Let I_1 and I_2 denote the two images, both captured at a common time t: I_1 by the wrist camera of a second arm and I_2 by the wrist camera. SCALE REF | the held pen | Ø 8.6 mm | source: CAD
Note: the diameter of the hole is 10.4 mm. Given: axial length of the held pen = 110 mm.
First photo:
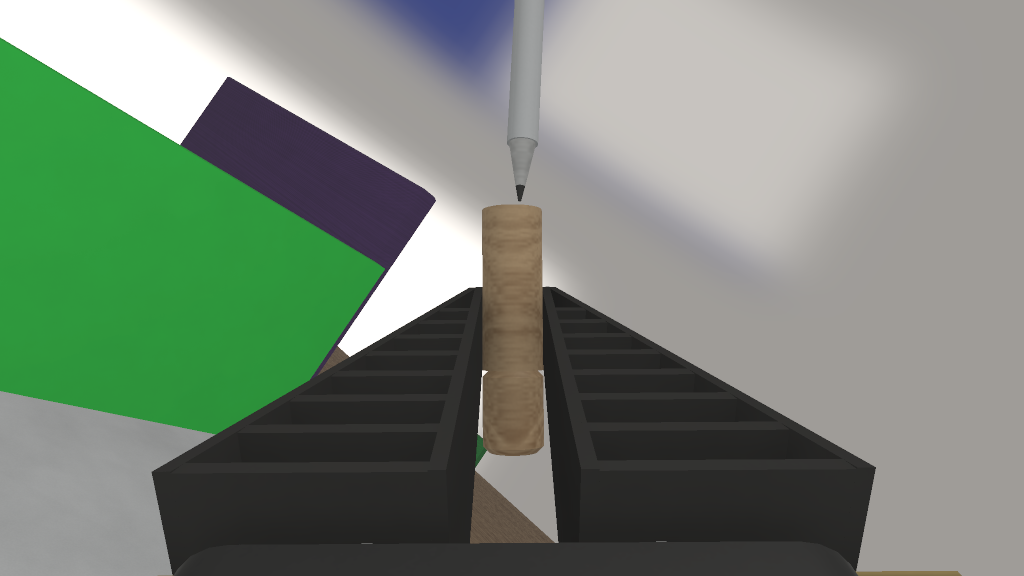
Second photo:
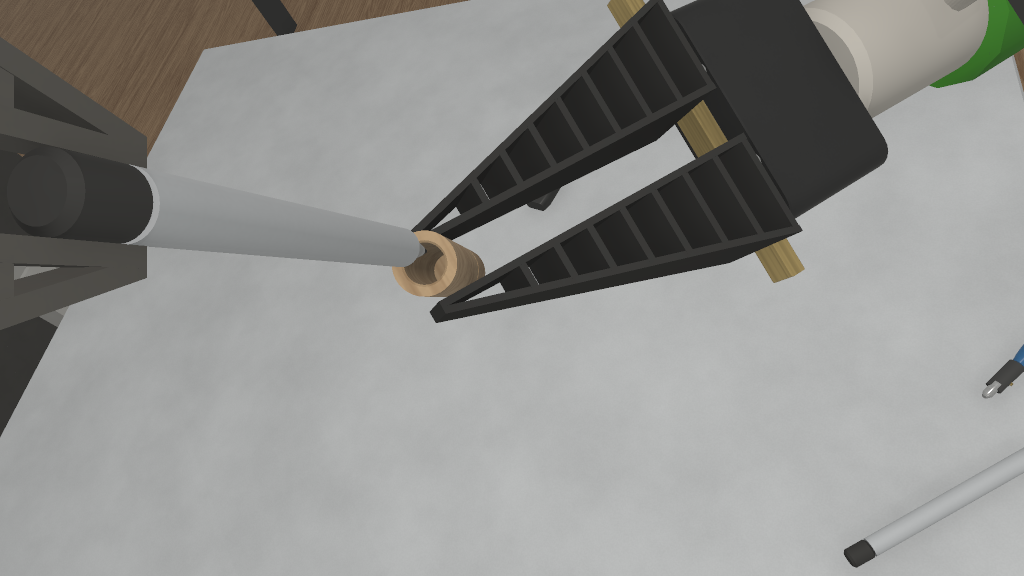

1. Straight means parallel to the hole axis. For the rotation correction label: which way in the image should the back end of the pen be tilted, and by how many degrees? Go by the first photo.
Left, 3°
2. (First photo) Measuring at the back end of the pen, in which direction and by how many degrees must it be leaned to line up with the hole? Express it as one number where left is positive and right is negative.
+3°
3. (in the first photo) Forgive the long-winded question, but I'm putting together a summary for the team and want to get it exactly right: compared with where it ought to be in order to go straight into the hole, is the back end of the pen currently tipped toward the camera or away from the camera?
Away
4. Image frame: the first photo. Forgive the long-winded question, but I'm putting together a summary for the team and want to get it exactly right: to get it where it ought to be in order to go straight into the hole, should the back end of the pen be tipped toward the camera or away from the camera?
Toward
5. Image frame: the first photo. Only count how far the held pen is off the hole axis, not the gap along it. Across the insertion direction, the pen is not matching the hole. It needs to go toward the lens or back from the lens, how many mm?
Back from the lens, 2.0 mm.
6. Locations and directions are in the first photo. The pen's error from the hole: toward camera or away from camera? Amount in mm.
Toward camera, 2.0 mm.
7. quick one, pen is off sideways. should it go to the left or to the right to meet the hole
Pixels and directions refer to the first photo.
to the left
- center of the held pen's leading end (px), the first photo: (519, 200)
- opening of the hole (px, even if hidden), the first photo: (511, 210)
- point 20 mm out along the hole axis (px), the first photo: (511, 138)
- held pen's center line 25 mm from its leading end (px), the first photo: (523, 115)
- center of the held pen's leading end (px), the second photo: (425, 251)
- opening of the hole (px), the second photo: (424, 263)
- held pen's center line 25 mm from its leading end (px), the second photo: (386, 245)
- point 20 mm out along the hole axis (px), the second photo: (406, 258)
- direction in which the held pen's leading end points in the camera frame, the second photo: [0.20, 0.00, 0.98]
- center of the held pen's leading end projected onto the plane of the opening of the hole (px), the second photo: (427, 251)
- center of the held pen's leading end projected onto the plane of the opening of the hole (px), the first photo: (519, 208)
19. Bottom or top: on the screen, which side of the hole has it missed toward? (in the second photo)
top
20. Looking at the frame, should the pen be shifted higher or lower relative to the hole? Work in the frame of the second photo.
Lower
